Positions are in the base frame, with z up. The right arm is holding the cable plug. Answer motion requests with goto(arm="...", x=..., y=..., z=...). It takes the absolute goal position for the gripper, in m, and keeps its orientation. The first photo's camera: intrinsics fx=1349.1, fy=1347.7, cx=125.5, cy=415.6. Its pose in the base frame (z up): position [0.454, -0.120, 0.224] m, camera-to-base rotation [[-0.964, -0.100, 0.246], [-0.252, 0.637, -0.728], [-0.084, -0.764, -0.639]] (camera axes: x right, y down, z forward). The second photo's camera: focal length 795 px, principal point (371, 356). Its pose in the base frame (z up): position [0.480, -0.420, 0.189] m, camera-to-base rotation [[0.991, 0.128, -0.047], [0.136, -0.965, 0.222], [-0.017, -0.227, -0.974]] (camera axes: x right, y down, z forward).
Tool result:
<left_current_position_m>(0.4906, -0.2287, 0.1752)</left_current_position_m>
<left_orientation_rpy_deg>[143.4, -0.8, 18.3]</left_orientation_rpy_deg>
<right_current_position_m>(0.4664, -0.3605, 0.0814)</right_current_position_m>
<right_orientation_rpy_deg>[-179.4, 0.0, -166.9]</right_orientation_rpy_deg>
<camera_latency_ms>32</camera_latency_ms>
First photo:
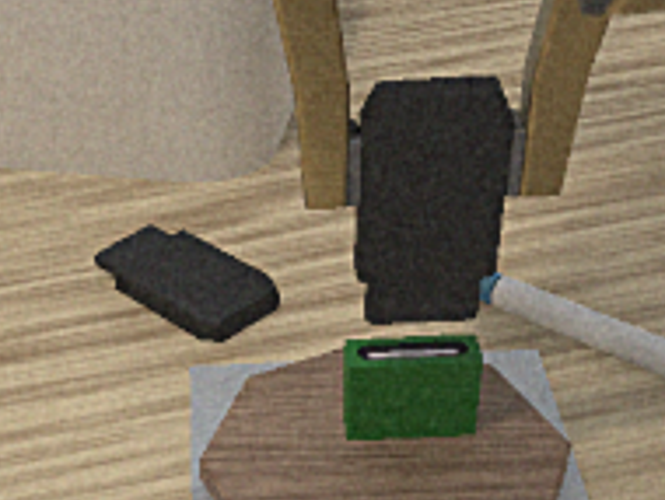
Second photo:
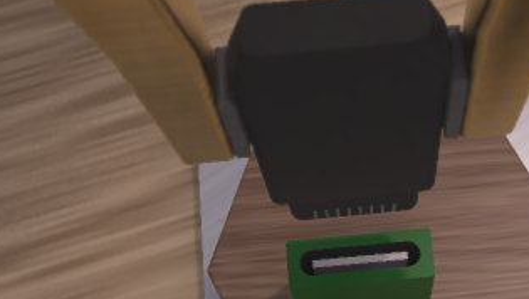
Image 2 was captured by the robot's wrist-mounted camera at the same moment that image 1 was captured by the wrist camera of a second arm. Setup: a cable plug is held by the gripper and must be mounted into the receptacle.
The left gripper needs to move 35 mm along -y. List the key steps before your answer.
Now at (0.4906, -0.2287, 0.1752)
Move by (0.0000, -0.0350, 0.0000)
x: 0.4906 + 0.0000 = 0.4906
y: -0.2287 - 0.0350 = -0.2637
z: 0.1752 + 0.0000 = 0.1752
Final answer: goto(arm="left", x=0.4906, y=-0.2637, z=0.1752)
